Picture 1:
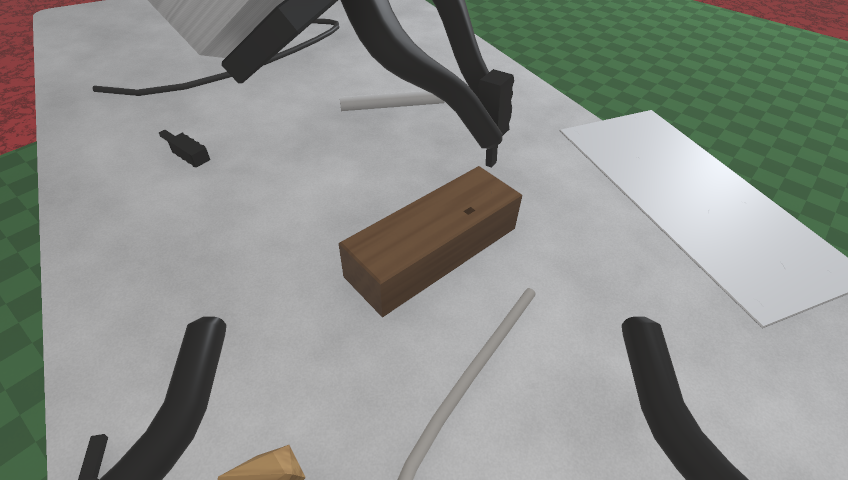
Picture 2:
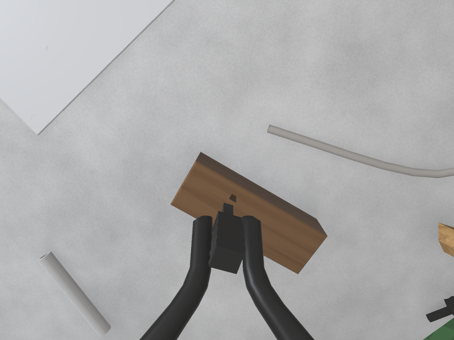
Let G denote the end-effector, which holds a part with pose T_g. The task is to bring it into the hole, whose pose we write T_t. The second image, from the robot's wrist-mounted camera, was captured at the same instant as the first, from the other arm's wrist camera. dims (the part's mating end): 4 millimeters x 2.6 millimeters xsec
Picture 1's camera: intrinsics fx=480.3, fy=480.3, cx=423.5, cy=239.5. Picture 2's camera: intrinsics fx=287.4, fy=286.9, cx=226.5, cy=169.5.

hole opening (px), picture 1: (469,210)
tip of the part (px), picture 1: (491,164)
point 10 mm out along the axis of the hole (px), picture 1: (471,192)
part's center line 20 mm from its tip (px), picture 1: (494,118)
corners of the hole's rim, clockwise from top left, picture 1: (463,211), (470,206), (475,210), (468,215)
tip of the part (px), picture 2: (227,206)
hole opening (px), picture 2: (234,198)
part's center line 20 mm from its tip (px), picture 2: (227,232)
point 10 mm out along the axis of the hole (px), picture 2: (234,206)
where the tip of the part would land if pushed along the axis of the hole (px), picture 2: (228,187)
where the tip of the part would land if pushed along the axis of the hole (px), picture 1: (483,209)
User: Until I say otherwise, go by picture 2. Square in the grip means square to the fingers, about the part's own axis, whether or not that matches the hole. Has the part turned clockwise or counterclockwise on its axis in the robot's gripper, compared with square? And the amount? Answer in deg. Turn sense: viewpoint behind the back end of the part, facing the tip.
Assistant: Can't tell exactly from this view: somewhere between 41° clockwise and 11° clockwise. I'd look again from closer, or from another side.
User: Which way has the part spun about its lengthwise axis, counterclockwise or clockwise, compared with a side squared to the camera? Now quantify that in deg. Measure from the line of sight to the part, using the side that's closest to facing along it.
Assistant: Unclear from this view: probably between 34° clockwise and 3° clockwise. I'd look again from closer, or from another side.
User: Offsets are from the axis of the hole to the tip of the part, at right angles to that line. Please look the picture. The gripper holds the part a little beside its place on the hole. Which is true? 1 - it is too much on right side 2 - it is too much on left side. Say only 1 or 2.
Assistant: 2
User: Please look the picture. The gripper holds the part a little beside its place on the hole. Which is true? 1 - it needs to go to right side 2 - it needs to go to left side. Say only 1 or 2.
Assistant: 1
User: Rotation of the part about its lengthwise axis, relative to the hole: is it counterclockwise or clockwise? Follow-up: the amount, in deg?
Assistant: Hard to tell from this view: somewhere between 7° clockwise and 23° counterclockwise. I'd look again from closer, or from another side.
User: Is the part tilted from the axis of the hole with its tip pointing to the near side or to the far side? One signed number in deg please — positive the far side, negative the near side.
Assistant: -4
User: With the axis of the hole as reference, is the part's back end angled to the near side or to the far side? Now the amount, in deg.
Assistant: 4° to the far side
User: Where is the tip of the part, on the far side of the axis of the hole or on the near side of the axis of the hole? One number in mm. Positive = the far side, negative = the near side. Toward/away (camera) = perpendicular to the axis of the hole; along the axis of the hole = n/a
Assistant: -5.5
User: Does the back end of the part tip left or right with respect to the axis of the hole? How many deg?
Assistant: 1° right
